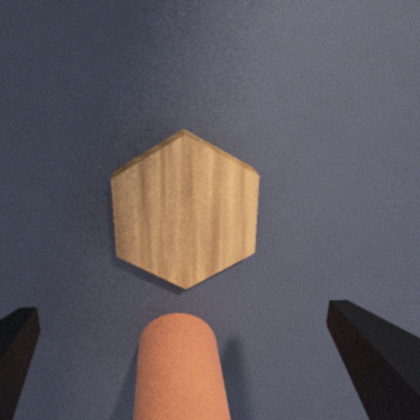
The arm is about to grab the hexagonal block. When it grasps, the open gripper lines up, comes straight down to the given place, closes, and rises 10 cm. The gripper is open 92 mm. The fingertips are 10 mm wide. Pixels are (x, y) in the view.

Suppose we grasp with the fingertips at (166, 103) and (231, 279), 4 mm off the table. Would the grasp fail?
No
